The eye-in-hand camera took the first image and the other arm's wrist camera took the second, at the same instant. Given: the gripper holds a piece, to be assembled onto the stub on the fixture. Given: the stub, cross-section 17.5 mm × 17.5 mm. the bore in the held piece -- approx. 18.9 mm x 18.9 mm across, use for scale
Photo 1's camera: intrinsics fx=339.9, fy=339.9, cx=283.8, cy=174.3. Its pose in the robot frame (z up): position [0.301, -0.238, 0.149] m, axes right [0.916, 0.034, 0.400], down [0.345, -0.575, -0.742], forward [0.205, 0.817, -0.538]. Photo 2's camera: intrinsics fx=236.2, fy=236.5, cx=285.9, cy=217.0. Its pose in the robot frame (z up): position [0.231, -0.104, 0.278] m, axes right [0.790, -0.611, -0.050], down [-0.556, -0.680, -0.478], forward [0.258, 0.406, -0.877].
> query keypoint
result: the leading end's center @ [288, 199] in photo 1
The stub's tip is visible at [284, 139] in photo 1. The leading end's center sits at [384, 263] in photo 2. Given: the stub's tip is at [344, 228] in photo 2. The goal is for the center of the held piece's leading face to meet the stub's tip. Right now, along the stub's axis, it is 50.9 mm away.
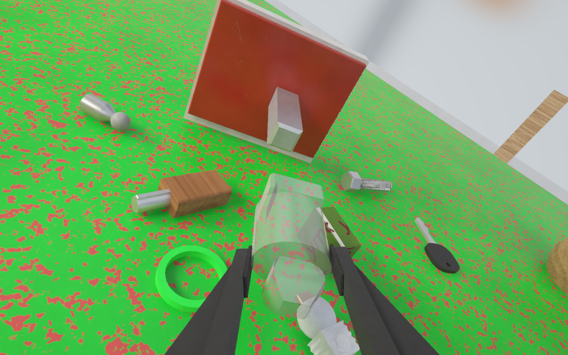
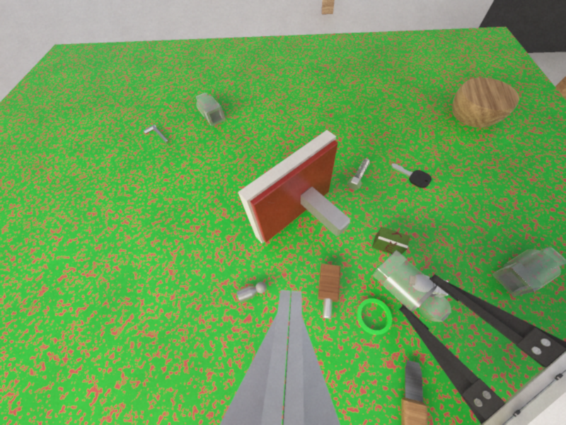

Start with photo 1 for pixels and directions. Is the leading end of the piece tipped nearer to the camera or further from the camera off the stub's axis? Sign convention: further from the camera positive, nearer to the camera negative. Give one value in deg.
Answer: 3
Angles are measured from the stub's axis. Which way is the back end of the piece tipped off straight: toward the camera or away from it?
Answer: The back end is tipped toward the camera.
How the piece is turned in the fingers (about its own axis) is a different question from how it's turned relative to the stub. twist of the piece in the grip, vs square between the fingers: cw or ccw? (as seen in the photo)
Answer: cw
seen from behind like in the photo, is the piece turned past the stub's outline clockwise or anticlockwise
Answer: anticlockwise
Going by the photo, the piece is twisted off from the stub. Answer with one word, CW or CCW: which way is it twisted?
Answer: CCW
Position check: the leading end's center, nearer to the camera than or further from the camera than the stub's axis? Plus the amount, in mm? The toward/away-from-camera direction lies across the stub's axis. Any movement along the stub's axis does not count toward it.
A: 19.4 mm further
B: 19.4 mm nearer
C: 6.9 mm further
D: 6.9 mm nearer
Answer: C
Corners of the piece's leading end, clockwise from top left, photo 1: [271, 171], [323, 185], [304, 224], [256, 213]
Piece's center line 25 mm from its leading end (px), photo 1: [290, 232]
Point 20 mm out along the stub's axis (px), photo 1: [285, 156]
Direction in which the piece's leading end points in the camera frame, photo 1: [-0.02, -0.55, 0.84]
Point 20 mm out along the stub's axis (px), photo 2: [358, 241]
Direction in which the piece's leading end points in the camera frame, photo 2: [-0.63, -0.64, 0.44]
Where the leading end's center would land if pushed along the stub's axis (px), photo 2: [345, 229]
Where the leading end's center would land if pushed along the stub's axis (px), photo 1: [286, 148]
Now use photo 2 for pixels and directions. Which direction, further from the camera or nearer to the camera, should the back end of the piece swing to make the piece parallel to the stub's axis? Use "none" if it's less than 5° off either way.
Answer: none
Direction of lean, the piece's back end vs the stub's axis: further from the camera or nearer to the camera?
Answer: Nearer
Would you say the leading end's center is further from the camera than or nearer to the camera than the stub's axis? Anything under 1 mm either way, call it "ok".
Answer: Further
